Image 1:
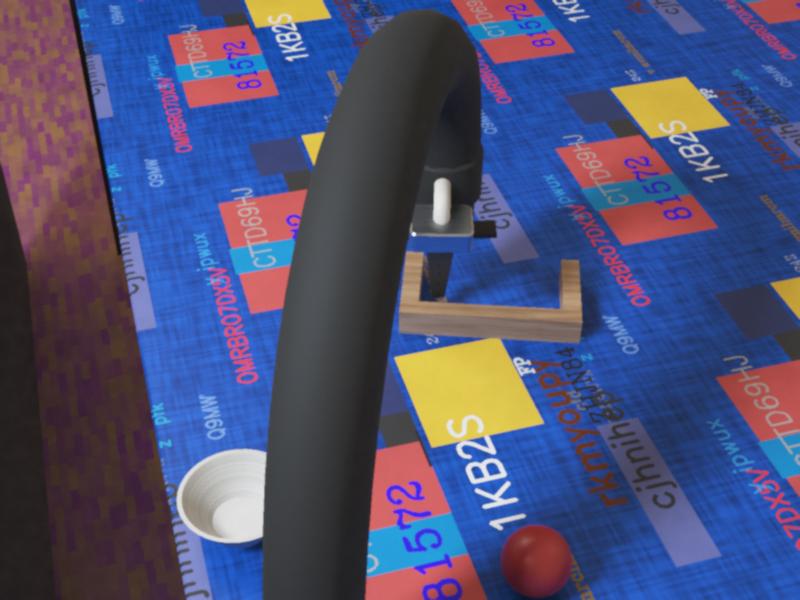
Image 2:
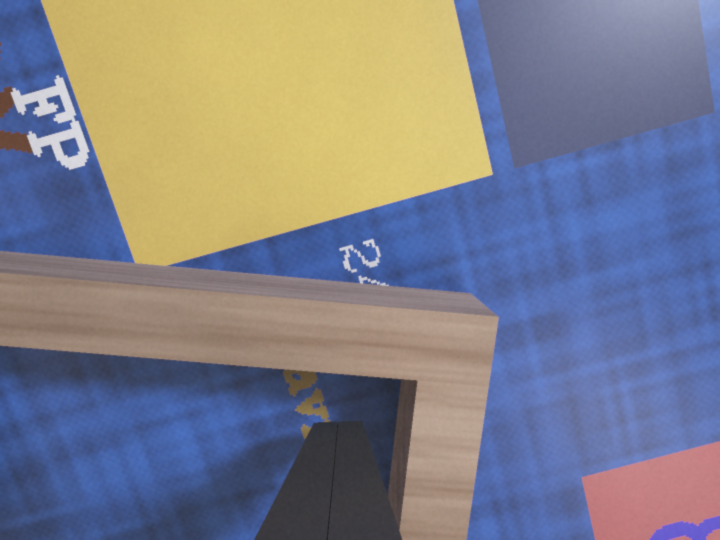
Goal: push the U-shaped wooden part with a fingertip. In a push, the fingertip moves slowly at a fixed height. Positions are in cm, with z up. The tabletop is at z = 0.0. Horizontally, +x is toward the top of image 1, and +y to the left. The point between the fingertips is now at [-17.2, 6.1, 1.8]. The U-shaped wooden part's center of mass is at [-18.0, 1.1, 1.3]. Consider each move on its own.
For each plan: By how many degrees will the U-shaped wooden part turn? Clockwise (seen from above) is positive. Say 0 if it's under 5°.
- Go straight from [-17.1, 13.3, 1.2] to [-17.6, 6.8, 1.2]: 0
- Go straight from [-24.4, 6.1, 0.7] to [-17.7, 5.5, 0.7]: 16
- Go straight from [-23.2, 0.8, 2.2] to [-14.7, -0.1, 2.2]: -21
